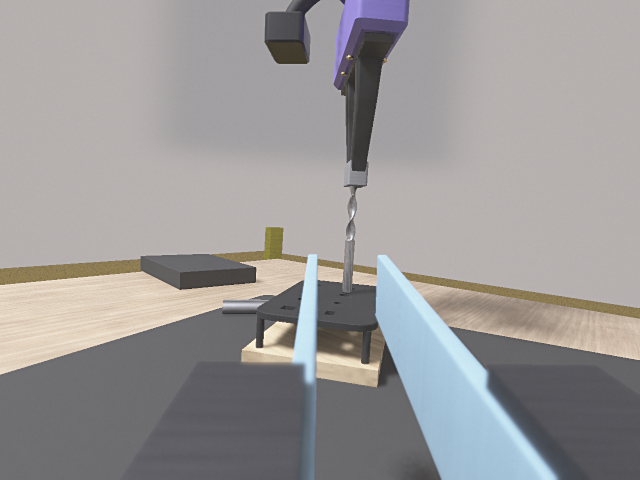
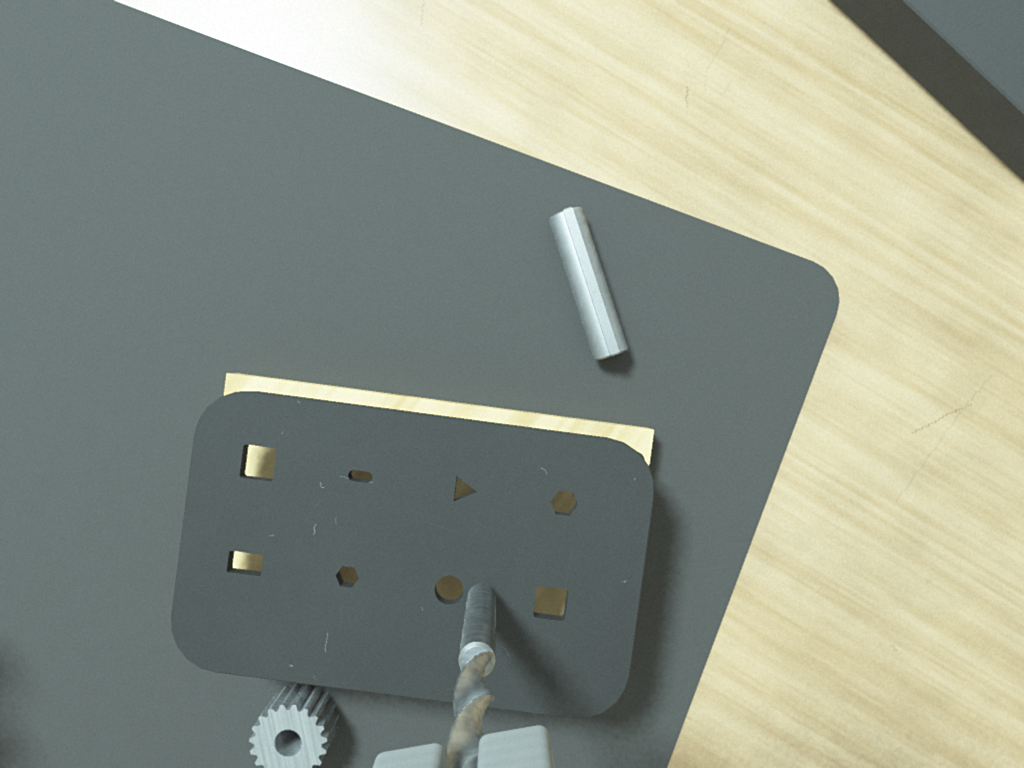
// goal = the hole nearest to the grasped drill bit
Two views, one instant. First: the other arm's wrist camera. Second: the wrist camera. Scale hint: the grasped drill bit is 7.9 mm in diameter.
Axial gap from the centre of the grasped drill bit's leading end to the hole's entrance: 0.2 mm
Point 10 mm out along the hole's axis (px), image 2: [446, 601]

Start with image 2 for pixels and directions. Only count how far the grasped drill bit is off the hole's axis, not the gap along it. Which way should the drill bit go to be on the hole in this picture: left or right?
left
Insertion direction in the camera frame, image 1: [-0.06, 1.00, 0.06]
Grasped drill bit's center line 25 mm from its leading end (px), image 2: [479, 629]
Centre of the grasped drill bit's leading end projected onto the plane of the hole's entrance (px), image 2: [481, 596]
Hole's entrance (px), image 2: [449, 590]
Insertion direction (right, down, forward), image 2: [-0.01, -0.01, 1.00]
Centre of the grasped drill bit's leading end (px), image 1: [346, 292]
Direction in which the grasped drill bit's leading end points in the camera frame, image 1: [-0.06, 1.00, 0.06]
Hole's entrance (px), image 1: [344, 295]
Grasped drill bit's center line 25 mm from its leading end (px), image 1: [348, 262]

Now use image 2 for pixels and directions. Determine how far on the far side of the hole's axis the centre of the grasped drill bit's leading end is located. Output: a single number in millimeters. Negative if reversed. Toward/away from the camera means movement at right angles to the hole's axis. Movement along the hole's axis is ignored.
0.1
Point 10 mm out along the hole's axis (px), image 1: [345, 282]
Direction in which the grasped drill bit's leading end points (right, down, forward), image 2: [-0.01, -0.01, 1.00]
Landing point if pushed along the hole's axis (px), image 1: [346, 292]
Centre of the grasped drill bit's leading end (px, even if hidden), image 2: [481, 596]
